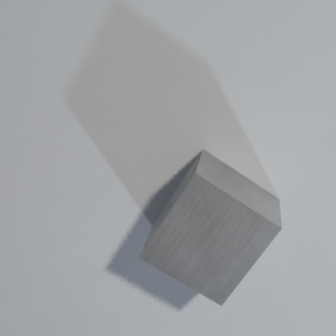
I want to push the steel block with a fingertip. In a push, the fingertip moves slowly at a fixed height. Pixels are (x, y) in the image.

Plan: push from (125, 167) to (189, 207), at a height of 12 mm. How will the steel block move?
It slides along with almost no turn.
